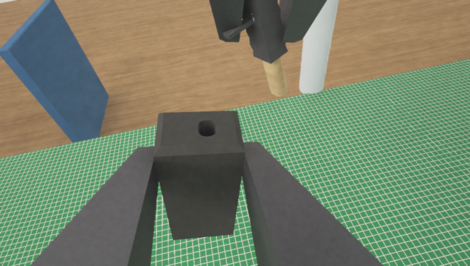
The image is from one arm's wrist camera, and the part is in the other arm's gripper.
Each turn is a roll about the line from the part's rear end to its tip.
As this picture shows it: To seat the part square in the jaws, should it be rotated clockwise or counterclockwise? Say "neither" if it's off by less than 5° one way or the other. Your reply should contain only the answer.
clockwise
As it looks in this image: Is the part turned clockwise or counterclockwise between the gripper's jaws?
counterclockwise
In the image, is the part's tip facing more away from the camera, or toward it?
away
